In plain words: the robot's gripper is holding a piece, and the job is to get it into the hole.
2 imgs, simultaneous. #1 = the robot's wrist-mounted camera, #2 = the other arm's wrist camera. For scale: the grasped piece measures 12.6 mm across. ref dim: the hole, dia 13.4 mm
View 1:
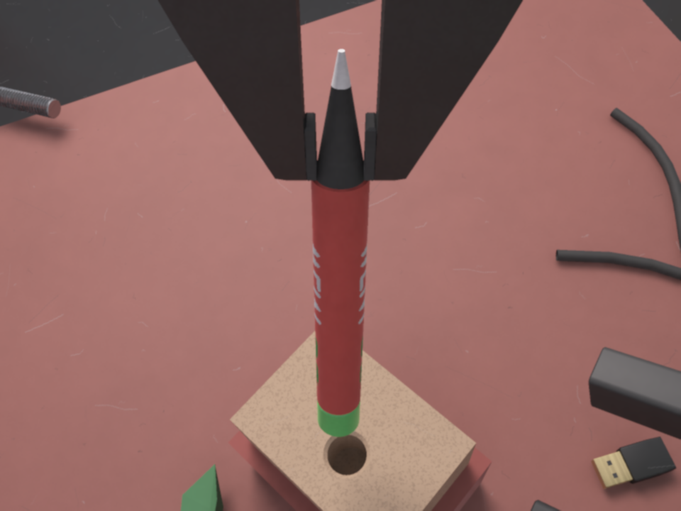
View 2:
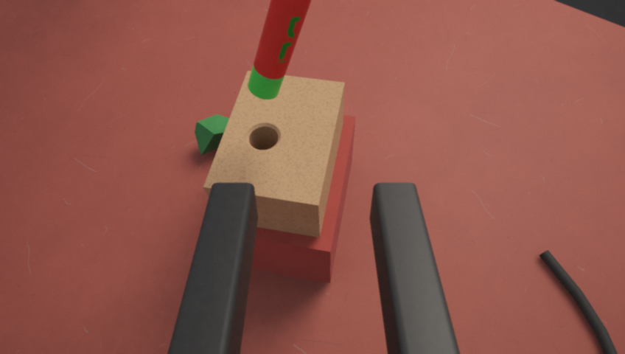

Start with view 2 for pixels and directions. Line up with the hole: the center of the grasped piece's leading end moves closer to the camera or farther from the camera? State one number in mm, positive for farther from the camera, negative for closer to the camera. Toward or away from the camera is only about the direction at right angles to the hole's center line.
-1.3
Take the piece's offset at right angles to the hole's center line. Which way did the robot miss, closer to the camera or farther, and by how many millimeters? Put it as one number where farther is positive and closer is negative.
+1.3 mm
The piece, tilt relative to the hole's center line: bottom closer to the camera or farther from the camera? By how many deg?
1 degree closer
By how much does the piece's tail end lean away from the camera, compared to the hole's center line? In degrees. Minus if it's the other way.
1
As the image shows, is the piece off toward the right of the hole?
Yes
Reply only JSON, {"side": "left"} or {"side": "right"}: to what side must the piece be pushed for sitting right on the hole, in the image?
{"side": "left"}
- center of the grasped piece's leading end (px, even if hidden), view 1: (338, 420)
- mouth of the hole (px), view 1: (346, 453)
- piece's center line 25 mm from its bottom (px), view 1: (338, 366)
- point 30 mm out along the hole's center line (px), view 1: (337, 431)
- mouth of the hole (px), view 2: (263, 136)
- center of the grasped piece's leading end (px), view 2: (262, 90)
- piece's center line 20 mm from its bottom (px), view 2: (275, 49)
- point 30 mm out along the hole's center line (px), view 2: (253, 89)
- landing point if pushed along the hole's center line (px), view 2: (270, 132)
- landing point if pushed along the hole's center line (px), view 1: (346, 442)
